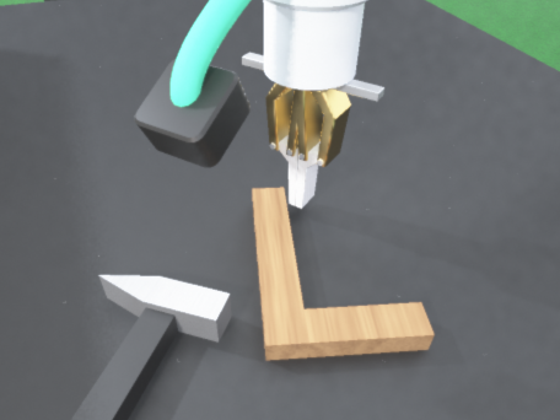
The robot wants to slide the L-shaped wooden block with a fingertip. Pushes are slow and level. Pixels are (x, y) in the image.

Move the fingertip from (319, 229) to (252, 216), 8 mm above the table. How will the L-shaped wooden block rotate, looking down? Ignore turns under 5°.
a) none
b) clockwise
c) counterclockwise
c
